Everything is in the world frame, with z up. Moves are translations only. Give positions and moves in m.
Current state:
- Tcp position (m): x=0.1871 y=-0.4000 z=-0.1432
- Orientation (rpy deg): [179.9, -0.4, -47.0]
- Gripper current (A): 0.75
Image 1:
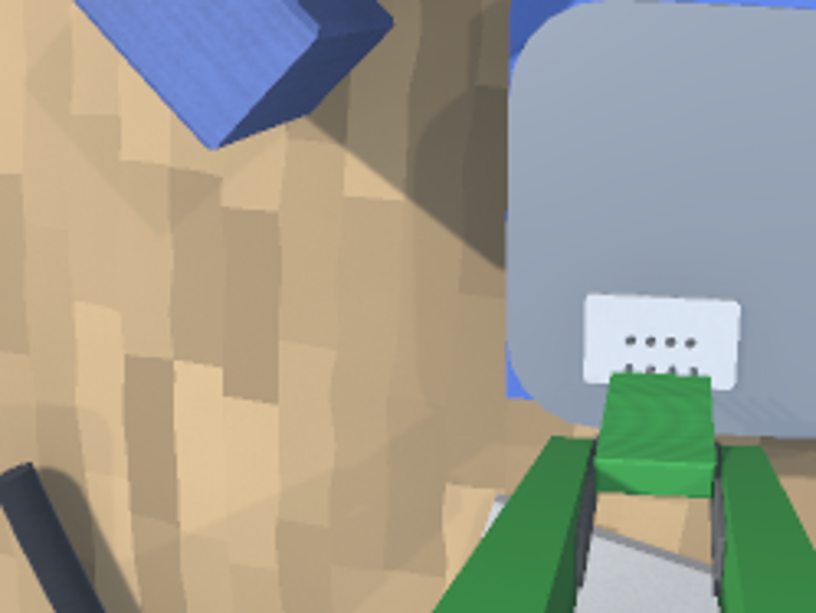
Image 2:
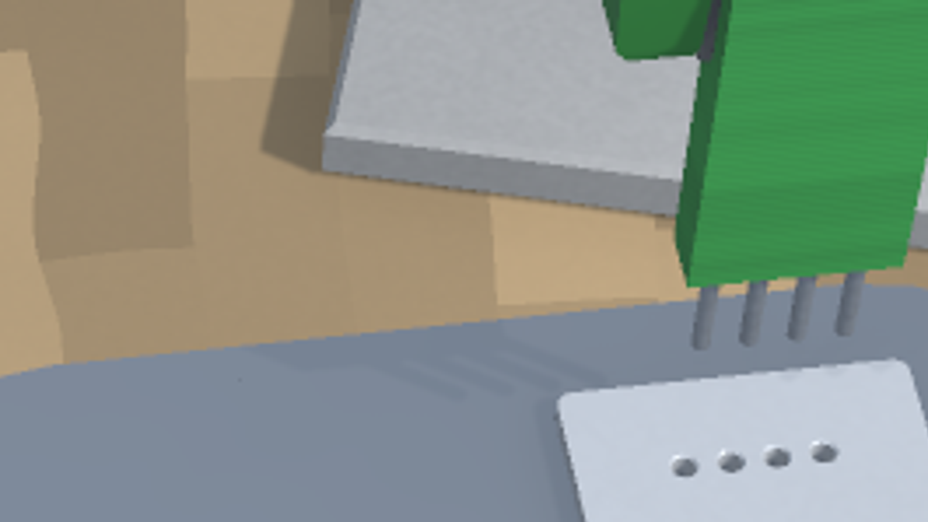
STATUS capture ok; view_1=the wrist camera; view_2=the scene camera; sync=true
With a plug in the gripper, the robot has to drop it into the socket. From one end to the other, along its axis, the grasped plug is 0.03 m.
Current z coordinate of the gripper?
-0.1432
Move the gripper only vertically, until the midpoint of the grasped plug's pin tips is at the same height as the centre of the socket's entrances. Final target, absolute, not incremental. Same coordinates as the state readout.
x=0.1871 y=-0.4000 z=-0.1530
